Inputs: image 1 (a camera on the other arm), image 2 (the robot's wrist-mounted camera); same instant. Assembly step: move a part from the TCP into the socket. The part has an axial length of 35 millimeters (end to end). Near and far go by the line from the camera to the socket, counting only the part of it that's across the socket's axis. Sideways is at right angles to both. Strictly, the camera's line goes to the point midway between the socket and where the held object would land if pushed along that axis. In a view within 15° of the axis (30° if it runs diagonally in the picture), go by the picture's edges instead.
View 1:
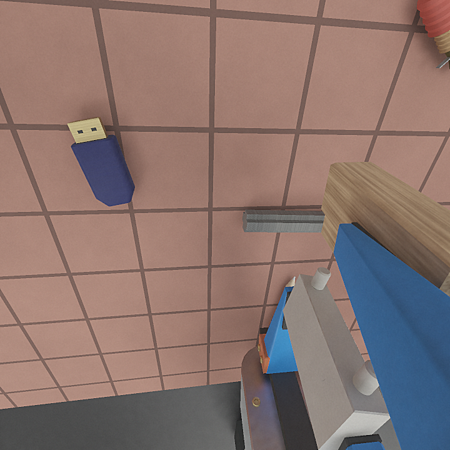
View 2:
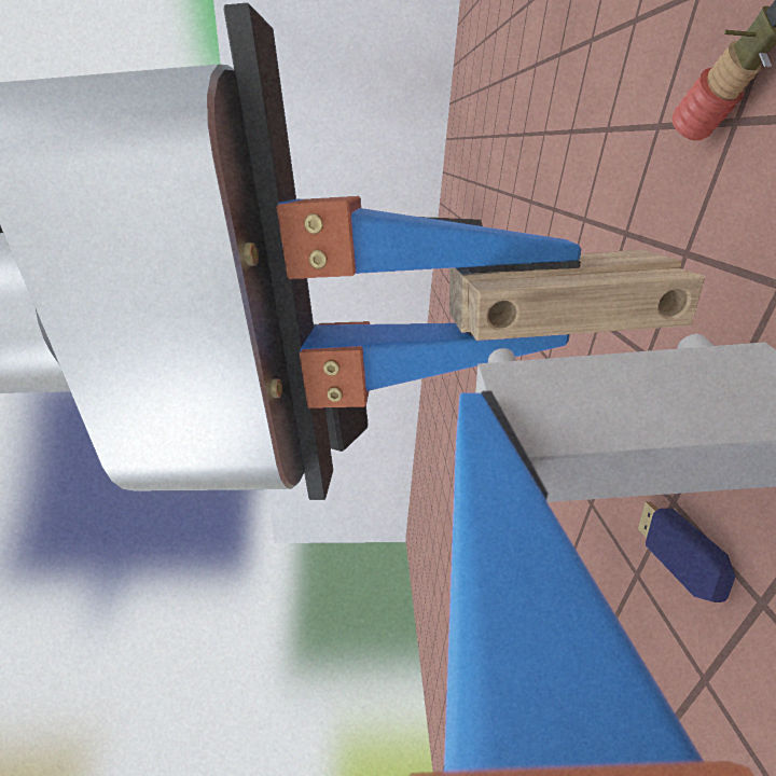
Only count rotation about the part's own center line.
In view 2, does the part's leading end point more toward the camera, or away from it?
Away

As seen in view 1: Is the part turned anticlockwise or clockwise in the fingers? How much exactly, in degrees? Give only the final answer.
4° clockwise

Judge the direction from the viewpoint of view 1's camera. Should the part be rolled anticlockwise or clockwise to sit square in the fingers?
Anticlockwise
